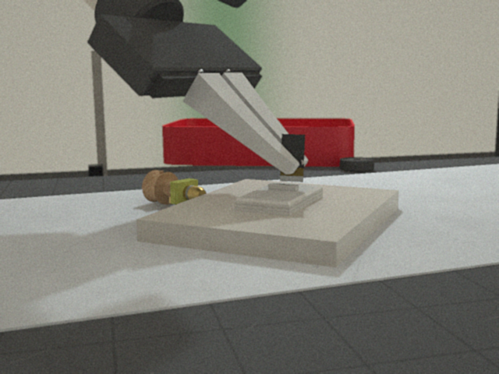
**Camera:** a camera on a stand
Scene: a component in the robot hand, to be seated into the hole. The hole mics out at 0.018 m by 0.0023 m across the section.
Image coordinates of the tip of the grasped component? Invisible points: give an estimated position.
(291, 181)
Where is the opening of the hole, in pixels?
(283, 184)
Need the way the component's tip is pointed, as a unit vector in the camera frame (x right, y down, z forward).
[-0.04, 0.99, 0.09]
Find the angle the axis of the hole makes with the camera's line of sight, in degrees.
80°
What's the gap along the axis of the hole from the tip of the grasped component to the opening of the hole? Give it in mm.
2 mm
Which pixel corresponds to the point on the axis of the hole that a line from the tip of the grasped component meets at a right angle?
(283, 181)
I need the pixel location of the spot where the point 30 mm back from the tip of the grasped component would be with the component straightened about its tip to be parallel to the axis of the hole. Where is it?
(291, 139)
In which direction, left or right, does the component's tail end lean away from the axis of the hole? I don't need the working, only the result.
right
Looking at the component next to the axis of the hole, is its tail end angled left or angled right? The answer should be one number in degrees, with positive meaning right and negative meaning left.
2
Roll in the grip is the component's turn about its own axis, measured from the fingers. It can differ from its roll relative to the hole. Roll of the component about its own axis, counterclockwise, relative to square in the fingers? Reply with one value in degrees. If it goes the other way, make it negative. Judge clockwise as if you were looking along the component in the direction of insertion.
29
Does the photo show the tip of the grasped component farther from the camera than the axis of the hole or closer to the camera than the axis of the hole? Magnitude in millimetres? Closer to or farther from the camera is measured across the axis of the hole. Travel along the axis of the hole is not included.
Hard to tell from this view: probably between 12 mm closer and 5 mm farther. A closer look or another angle would help.
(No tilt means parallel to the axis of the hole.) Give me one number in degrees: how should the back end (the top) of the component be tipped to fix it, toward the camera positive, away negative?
+6°
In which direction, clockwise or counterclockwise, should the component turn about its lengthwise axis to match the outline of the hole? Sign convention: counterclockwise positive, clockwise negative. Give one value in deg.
-20
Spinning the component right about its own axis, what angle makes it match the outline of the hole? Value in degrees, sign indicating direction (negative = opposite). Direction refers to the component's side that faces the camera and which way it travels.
-20
